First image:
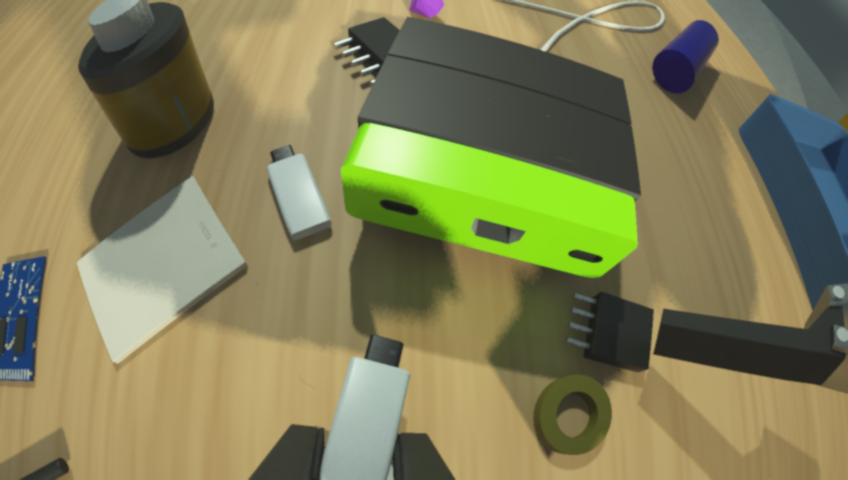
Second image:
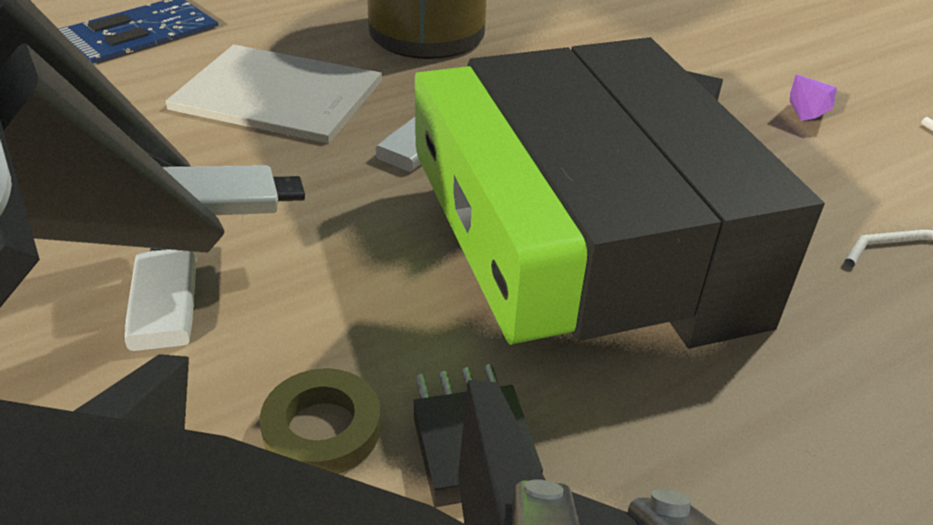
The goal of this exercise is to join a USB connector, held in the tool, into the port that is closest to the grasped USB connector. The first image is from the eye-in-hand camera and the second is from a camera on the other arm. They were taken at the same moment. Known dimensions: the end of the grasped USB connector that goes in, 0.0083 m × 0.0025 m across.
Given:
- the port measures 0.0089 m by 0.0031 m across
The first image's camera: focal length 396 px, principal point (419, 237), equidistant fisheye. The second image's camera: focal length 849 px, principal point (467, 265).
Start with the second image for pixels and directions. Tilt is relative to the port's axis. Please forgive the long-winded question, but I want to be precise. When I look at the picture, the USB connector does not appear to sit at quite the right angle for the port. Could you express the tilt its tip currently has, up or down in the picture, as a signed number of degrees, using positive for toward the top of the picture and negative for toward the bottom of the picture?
-7°
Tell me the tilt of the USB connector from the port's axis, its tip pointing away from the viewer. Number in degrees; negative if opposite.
6
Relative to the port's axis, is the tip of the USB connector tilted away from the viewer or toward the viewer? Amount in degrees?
6° away
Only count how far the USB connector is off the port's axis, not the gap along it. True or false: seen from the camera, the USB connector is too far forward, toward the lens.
True
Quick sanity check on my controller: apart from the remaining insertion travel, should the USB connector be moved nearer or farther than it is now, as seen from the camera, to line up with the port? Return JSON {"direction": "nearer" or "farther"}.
{"direction": "farther"}
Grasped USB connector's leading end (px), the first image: (387, 339)
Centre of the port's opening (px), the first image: (399, 207)
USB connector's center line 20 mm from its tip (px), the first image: (367, 419)
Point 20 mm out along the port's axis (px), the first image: (378, 275)
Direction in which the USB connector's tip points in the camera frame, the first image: [0.19, -0.78, 0.60]
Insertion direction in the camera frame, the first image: [0.23, -0.86, 0.46]
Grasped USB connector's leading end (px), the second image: (302, 188)
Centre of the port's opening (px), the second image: (430, 145)
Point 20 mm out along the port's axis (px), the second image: (353, 156)
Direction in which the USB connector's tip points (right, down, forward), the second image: [0.93, -0.06, 0.36]
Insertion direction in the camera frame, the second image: [0.95, -0.17, 0.25]
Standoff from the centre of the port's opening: 34 mm
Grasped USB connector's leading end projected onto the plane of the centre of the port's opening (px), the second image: (437, 168)
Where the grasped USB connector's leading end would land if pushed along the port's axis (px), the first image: (419, 218)
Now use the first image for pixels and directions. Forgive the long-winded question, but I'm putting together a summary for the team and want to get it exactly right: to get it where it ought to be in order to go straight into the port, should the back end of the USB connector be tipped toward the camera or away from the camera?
Away
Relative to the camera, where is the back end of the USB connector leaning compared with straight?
Toward the camera
